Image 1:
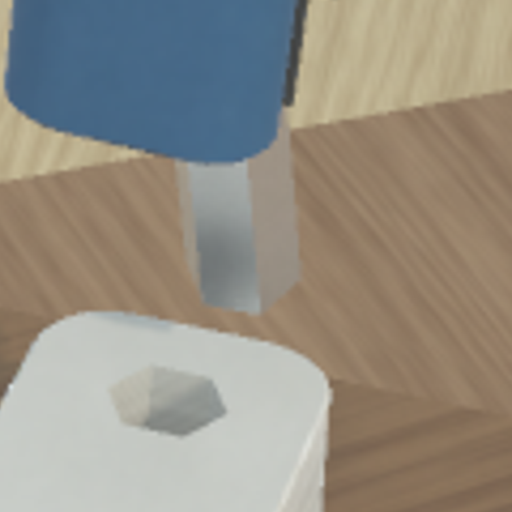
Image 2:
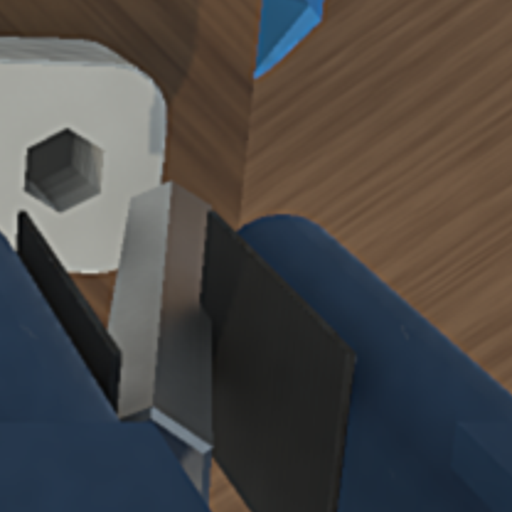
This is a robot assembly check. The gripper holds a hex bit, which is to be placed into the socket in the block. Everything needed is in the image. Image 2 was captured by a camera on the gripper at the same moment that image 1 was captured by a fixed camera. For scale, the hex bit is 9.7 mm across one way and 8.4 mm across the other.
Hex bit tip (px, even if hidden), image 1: [243, 273]
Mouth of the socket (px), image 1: [167, 400]
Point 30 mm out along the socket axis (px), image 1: [184, 91]
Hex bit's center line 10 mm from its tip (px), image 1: [236, 200]
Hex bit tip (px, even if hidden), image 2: [169, 221]
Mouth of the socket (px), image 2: [63, 170]
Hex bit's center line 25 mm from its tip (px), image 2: [163, 292]
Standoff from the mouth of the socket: 7.1 mm
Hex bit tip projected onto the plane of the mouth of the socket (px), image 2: [148, 201]
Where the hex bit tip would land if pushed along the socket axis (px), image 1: [239, 343]
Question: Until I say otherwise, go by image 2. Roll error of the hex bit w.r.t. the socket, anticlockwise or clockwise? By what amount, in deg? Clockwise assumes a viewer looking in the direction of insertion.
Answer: 2 degrees anticlockwise
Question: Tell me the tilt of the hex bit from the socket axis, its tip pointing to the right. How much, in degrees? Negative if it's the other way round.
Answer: 20
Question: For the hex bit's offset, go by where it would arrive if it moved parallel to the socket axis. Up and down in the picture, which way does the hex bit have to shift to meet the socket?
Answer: Up
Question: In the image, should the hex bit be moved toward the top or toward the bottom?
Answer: Top
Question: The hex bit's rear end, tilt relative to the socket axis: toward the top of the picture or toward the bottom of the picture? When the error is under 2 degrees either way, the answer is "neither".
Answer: neither
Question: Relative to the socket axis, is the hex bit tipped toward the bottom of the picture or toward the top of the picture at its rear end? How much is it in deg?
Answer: 2 degrees up
